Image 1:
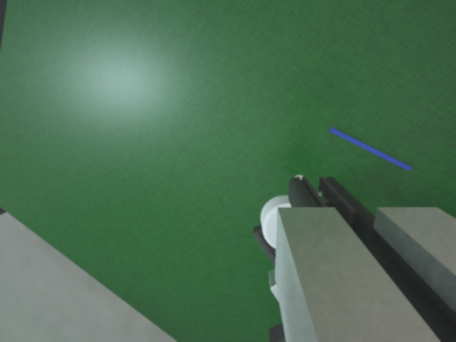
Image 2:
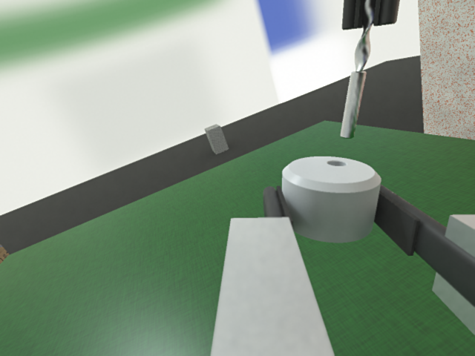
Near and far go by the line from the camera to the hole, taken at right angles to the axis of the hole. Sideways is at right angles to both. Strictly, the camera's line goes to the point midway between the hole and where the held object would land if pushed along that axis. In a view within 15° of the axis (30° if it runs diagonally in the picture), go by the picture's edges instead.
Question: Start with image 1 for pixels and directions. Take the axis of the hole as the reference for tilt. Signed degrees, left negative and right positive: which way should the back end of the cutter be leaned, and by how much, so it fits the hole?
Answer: -3°
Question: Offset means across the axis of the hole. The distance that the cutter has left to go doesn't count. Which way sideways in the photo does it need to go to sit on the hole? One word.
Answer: right
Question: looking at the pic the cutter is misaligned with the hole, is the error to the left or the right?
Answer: to the left
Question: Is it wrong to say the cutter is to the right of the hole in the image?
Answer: Yes
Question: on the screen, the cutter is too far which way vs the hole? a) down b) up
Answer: b
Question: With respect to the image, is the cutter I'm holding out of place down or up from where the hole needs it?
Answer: up
